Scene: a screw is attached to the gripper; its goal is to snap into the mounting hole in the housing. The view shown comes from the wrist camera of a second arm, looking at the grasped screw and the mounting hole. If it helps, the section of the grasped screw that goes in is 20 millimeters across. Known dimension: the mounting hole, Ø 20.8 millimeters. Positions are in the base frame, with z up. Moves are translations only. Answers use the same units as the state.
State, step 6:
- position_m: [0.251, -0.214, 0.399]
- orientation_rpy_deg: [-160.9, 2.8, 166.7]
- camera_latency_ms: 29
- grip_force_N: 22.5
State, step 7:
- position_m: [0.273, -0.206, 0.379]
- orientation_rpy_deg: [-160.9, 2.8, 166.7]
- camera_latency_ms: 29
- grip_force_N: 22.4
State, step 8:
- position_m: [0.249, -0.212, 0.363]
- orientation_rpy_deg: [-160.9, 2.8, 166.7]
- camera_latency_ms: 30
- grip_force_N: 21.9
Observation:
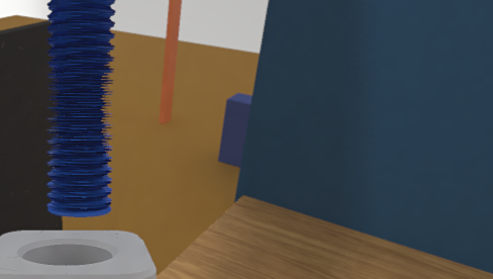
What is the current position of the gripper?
[0.249, -0.212, 0.363]
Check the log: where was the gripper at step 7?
[0.273, -0.206, 0.379]
